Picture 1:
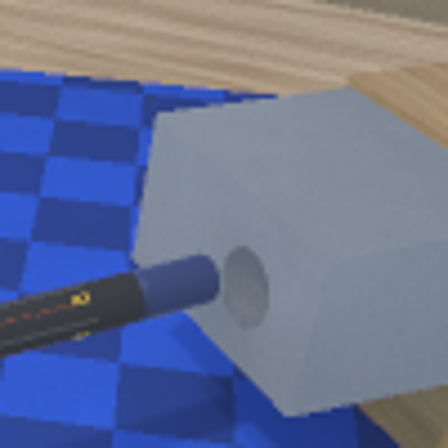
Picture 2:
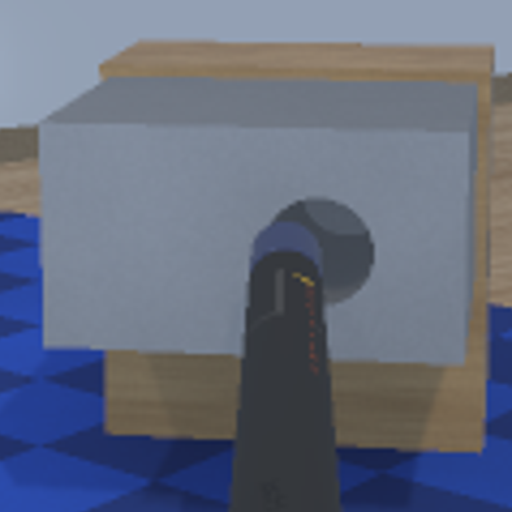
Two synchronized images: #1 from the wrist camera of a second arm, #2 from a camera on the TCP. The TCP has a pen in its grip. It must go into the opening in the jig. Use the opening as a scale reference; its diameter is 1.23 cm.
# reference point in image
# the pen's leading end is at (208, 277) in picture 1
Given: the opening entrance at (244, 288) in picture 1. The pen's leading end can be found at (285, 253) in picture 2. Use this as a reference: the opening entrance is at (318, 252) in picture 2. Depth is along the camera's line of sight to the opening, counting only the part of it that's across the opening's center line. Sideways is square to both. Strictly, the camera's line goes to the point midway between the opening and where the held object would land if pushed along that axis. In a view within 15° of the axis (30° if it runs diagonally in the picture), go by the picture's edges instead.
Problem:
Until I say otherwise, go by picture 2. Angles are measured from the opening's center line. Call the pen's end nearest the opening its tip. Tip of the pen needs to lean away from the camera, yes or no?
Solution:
No
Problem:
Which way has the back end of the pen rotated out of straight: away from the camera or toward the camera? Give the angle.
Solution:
Toward the camera, 4°
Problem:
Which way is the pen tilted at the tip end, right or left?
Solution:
Left
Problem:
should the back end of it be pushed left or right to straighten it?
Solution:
left
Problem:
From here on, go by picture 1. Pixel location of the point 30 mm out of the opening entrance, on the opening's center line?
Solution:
(60, 321)
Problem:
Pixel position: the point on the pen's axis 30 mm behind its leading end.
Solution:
(36, 321)
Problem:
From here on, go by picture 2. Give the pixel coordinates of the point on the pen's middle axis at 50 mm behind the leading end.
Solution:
(285, 394)
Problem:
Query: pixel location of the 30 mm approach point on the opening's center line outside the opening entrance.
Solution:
(282, 327)
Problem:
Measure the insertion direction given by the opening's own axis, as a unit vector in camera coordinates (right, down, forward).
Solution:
[0.17, -0.17, 0.97]
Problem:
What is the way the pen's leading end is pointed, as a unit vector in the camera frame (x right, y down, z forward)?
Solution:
[0.04, -0.16, 0.99]
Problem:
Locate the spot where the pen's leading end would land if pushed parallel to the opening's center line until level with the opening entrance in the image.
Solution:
(290, 243)
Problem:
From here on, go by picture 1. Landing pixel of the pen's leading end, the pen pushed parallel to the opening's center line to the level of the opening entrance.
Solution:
(235, 272)
